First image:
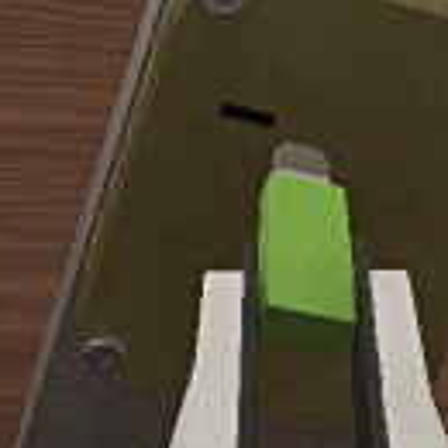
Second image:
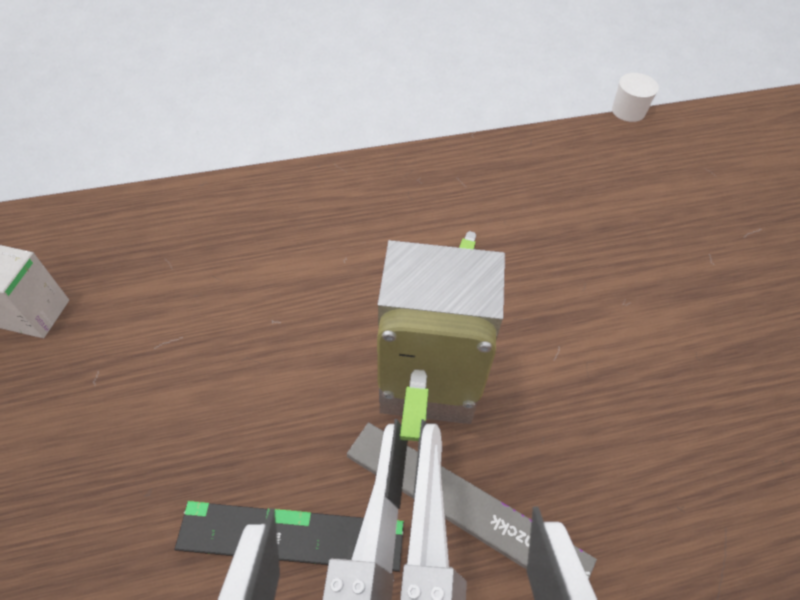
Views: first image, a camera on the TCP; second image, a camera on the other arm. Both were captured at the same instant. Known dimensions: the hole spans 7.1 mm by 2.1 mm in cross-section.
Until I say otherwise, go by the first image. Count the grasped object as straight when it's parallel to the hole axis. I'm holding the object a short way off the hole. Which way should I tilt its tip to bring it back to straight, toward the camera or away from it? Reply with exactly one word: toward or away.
away

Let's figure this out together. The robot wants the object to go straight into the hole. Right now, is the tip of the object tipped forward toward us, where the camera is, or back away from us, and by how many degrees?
Forward toward us, 2 degrees.

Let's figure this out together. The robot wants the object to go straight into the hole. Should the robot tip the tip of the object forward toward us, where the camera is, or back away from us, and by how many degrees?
Back away from us, 2 degrees.

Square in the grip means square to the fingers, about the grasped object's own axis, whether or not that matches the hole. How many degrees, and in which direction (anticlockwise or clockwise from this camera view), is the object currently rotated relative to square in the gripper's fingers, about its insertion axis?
15°, clockwise

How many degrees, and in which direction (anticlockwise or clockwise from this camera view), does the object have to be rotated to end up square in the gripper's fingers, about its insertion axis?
15°, anticlockwise

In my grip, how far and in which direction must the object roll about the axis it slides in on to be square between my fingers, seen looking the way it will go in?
15° counterclockwise

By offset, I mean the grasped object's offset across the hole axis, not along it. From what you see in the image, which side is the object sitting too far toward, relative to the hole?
The right
